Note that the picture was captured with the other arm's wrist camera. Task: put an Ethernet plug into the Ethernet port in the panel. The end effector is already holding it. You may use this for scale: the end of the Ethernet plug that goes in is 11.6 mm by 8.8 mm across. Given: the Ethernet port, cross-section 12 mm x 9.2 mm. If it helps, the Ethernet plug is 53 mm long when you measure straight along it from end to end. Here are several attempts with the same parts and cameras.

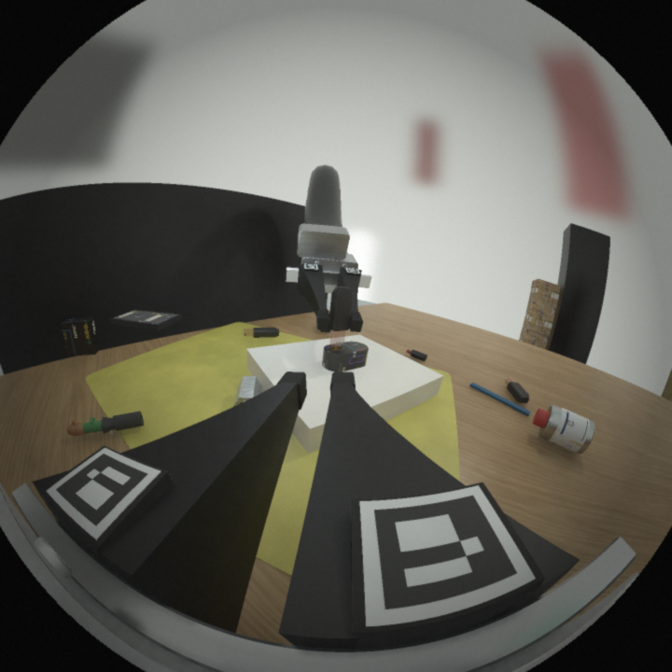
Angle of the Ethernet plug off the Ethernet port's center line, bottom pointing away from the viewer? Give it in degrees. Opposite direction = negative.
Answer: -2
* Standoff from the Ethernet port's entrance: 3.4 mm

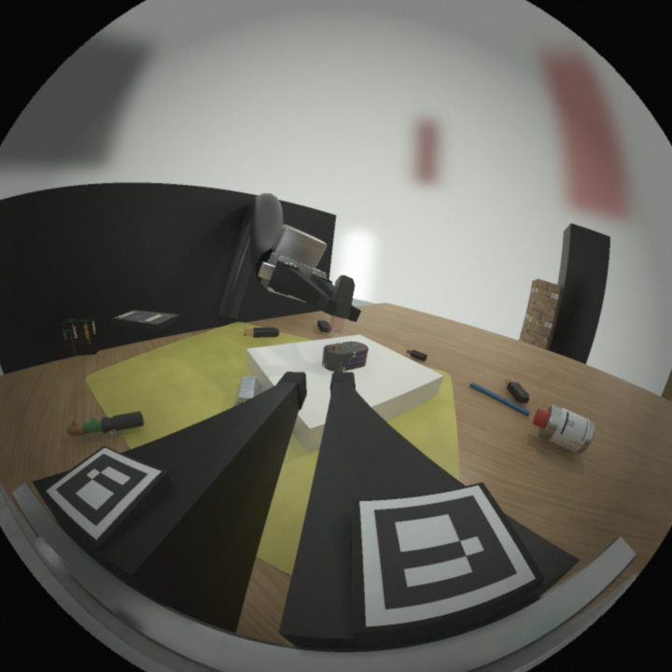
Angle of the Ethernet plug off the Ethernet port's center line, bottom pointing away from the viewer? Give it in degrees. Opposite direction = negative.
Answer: -20
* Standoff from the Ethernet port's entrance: 14.7 mm
